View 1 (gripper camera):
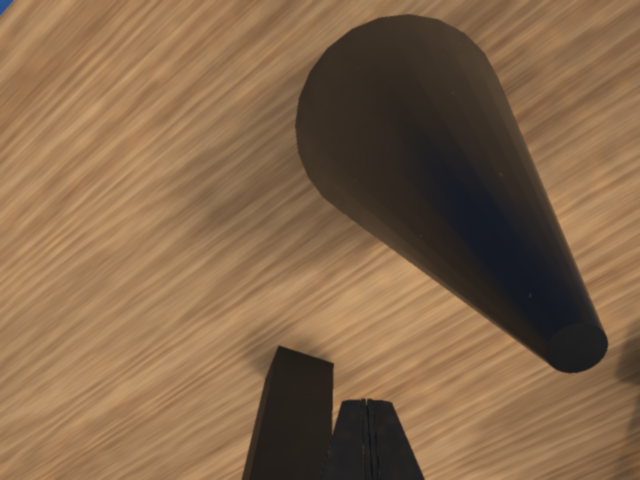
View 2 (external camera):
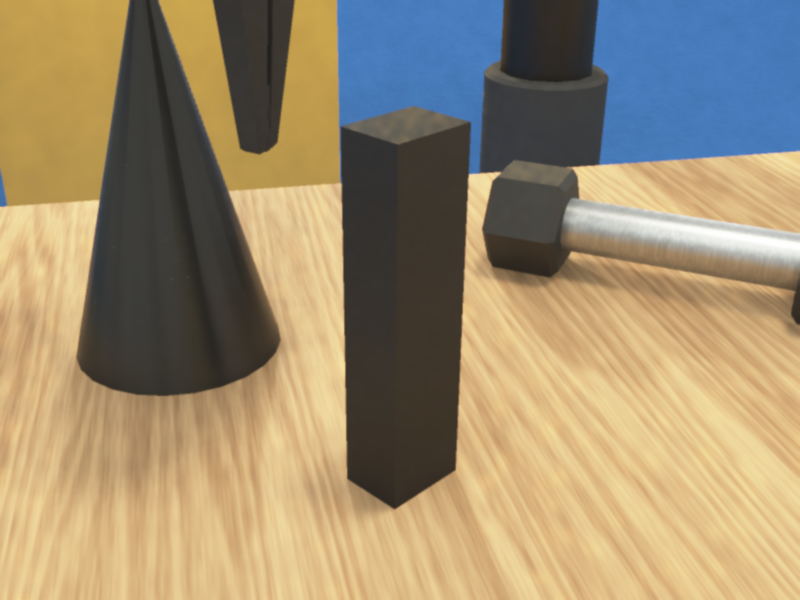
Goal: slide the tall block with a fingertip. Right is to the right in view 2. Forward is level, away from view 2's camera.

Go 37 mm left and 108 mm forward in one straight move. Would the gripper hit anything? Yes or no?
No
